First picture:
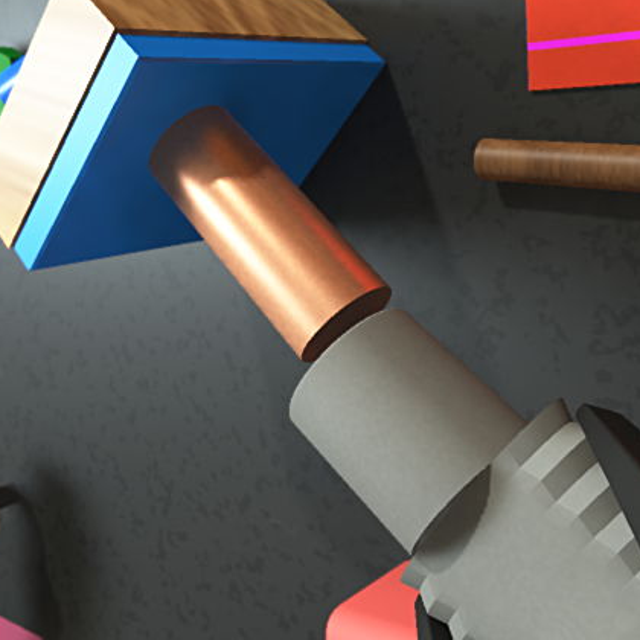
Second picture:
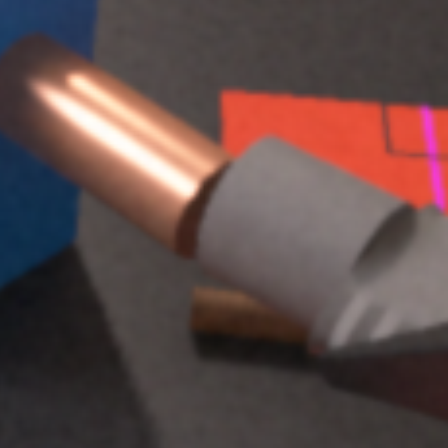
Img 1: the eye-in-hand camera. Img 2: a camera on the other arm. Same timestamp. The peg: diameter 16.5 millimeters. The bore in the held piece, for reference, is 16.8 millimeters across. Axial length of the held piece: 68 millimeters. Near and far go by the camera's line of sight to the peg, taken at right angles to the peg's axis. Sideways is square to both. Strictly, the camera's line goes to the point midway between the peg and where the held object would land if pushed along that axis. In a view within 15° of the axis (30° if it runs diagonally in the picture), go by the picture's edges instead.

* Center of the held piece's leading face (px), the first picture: [348, 366]
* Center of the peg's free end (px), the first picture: [346, 325]
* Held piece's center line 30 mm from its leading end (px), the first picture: [527, 547]
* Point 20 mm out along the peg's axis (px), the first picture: [445, 440]
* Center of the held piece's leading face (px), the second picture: [240, 205]
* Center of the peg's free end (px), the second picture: [212, 210]
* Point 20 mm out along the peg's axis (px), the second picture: [318, 281]
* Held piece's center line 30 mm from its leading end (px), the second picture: [423, 300]
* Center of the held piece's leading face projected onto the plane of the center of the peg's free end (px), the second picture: [212, 186]
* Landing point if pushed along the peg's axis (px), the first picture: [323, 336]

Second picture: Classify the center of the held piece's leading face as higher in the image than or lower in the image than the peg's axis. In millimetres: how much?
Higher, 2.8 mm

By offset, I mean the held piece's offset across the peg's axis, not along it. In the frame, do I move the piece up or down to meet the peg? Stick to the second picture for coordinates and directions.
down

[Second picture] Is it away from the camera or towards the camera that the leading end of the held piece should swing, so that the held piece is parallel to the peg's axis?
Away

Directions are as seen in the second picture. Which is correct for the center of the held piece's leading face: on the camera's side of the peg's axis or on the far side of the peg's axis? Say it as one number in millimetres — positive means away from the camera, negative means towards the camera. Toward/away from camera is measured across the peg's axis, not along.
-4.1

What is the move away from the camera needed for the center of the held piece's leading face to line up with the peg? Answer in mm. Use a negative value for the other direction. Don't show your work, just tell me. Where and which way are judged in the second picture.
4.1

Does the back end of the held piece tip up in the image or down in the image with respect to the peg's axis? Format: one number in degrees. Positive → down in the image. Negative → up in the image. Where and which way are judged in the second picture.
-6

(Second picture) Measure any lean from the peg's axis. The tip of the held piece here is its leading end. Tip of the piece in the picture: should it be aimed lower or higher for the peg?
higher

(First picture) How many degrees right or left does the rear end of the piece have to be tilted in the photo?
5° left.

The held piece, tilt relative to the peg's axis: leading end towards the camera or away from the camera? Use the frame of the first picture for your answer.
Away
